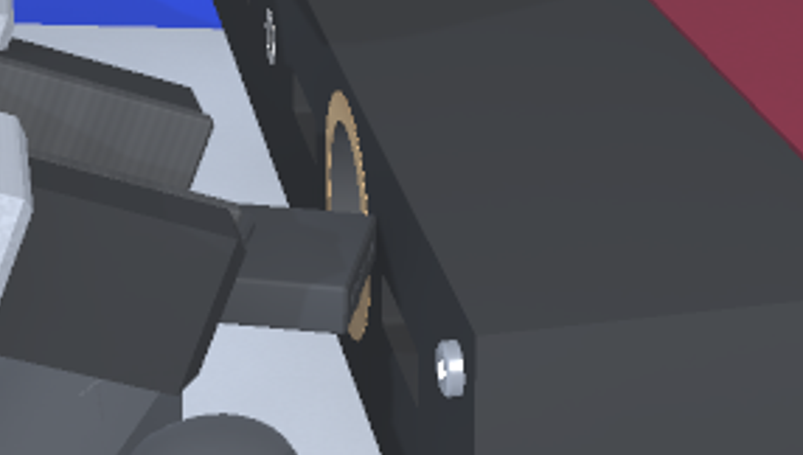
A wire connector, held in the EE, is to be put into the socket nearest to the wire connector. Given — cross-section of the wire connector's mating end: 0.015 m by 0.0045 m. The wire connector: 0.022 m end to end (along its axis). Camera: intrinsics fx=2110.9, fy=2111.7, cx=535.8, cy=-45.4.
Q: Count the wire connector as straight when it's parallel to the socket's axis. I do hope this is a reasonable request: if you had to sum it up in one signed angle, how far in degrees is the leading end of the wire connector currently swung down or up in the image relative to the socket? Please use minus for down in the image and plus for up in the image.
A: -10.8°

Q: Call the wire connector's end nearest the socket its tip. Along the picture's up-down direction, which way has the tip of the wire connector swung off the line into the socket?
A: Downward

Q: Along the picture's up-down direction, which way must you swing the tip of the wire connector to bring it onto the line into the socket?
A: Upward

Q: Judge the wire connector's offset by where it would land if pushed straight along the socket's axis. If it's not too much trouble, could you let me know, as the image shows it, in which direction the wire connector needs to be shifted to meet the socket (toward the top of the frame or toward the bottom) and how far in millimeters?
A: Toward the bottom of the frame, 5.9 mm

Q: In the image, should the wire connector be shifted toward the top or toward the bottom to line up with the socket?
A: Toward the bottom

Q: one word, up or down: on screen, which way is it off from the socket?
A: up

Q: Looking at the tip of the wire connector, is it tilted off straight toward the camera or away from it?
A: Toward

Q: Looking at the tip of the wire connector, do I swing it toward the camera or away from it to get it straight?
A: Away
